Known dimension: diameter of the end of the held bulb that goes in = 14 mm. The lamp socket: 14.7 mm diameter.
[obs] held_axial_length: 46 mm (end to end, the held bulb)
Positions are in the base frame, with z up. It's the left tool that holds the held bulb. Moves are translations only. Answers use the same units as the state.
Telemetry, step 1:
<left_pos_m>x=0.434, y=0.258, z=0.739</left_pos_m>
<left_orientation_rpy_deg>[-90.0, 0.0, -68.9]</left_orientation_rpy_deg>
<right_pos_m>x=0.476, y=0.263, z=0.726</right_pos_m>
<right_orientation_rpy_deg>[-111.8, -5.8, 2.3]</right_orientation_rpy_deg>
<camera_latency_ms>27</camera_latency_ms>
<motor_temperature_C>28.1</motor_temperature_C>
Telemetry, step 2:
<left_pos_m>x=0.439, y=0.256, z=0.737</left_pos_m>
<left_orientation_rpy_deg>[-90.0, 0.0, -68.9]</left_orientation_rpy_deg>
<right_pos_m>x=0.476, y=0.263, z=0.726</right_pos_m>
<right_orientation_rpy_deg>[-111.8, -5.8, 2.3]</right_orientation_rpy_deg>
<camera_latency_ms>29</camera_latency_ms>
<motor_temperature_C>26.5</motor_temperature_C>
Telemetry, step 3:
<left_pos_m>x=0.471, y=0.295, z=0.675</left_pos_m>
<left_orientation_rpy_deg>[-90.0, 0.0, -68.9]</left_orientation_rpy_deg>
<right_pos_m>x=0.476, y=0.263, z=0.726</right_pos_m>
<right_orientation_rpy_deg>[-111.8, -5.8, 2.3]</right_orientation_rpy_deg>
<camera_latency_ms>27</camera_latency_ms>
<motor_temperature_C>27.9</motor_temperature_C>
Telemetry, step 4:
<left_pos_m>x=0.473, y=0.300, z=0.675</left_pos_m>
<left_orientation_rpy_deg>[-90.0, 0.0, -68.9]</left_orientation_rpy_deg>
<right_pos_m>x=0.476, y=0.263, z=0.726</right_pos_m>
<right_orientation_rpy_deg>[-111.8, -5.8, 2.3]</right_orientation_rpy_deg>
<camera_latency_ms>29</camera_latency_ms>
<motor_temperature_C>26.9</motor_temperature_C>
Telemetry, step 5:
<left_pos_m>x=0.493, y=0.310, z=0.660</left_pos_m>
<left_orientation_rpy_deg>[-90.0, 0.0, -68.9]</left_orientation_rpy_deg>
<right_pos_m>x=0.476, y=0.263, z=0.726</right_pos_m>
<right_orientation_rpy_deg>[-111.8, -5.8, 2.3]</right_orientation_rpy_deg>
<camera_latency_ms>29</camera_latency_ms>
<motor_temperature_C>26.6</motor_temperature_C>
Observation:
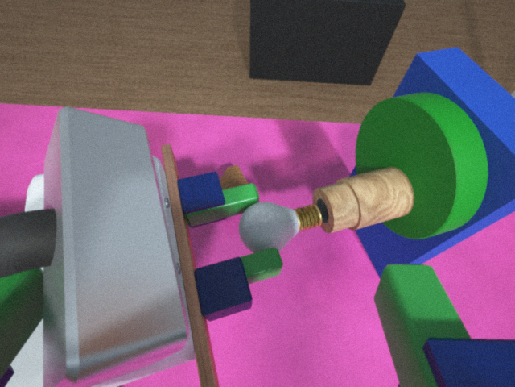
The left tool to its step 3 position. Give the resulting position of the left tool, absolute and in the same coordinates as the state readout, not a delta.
x=0.471, y=0.295, z=0.675
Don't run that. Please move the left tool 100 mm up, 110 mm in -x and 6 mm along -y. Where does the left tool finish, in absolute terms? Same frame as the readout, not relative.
x=0.383, y=0.304, z=0.760
